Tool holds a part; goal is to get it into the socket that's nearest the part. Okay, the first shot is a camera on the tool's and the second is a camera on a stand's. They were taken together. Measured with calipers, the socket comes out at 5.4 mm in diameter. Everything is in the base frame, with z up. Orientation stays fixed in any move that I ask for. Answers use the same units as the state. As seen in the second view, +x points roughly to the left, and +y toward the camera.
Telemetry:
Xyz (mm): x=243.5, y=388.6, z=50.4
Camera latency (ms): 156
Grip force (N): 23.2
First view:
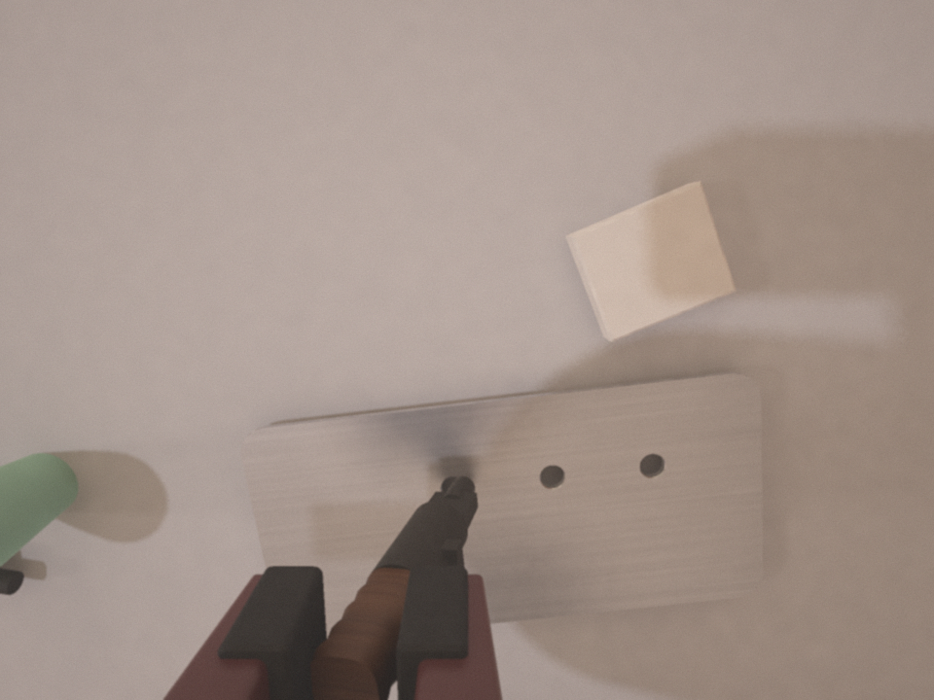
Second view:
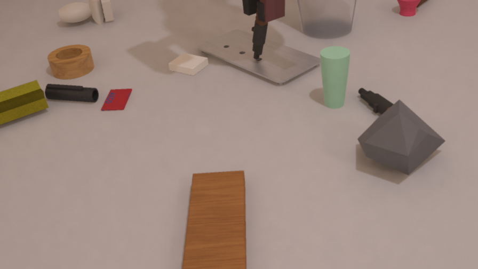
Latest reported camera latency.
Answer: 156 ms
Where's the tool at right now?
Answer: x=243.5, y=388.6, z=50.4
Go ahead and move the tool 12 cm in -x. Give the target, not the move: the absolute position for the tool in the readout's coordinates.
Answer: x=123.5, y=388.6, z=50.4
